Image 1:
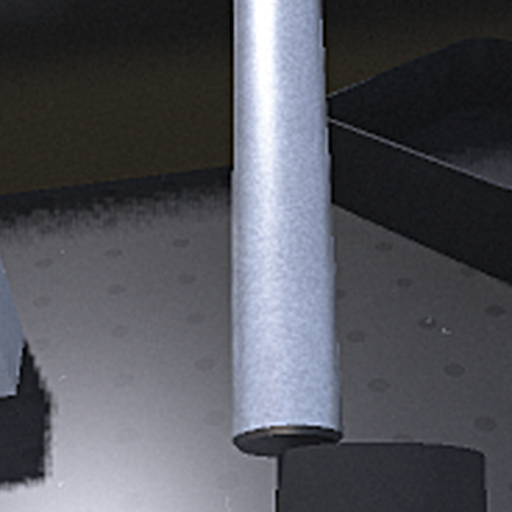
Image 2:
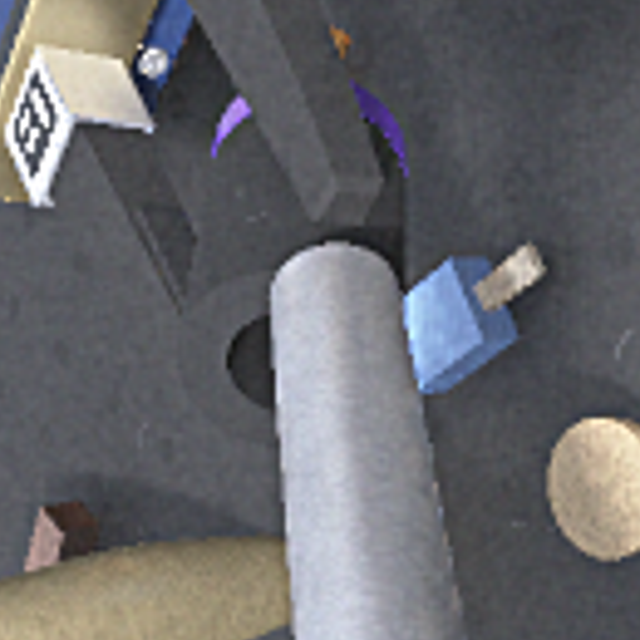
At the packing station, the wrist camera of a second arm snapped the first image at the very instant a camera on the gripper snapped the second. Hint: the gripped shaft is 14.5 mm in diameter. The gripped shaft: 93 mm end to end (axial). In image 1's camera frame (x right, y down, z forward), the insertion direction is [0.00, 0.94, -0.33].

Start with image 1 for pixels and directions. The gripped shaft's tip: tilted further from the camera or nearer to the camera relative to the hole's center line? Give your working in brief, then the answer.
Tip at x=288, y=446
50 mm back along its center line: x=280, y=127
If it were straight, that would be at x=300, y=110
The difference has a component of 16.0 px further from the camera
At about 3.39 px/mm, that's 16.0 / 3.39 = 4.7 mm
Its rear end leans asin(4.7 / 50) = 5° that way, so its tip points nearer to the camera
So: nearer
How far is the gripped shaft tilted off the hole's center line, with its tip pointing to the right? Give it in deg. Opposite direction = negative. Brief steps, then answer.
Tip at x=288, y=446
50 mm back along its center line: x=280, y=127
If it were straight, that would be at x=300, y=110
The difference has a component of 21.1 px to the left
At about 6.57 px/mm, that's 21.1 / 6.57 = 3.2 mm
Its rear end leans asin(3.2 / 50) = 4° that way, so its tip points to the right
So: 4
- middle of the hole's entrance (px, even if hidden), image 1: x=381, y=457
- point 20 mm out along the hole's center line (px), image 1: x=381, y=310
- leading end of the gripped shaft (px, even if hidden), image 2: x=334, y=295
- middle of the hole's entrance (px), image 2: x=291, y=365
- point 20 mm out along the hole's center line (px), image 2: x=280, y=481
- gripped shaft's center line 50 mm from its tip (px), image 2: x=378, y=624
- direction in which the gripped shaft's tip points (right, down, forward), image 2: [-0.12, -0.67, 0.73]
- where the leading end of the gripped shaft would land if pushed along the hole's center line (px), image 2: x=335, y=288
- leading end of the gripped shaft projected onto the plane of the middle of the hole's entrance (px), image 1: x=287, y=457
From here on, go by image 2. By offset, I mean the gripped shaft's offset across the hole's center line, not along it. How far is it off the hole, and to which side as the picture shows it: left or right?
4.2 mm to the right
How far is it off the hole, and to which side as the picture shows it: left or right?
4.2 mm to the right
